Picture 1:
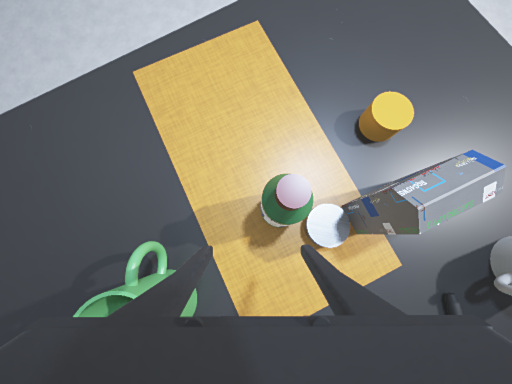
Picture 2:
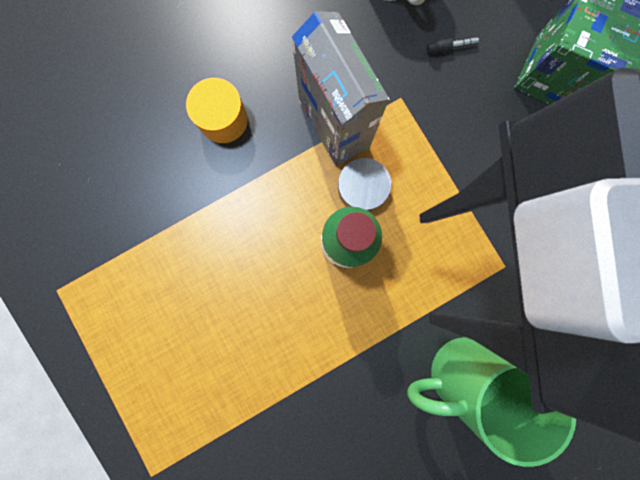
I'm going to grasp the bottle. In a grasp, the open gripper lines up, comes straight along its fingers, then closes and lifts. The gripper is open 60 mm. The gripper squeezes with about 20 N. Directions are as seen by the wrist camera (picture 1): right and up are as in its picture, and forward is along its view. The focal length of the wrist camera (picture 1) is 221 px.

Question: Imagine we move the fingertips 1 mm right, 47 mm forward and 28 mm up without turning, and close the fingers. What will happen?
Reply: A finger hits the bottle on the way in.

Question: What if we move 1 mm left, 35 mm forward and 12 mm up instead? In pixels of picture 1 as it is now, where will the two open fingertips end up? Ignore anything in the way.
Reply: [219, 225] and [291, 224]

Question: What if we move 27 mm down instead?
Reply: [213, 289] and [300, 289]

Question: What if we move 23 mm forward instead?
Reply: [218, 243] and [294, 242]

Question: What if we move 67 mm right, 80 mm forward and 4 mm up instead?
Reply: [292, 226] and [349, 225]

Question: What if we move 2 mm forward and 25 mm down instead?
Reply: [213, 286] and [300, 285]

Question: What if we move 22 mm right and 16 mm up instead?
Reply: [245, 227] and [332, 226]

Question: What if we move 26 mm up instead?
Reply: [213, 213] and [300, 212]

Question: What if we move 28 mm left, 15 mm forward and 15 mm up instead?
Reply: [180, 225] and [259, 225]
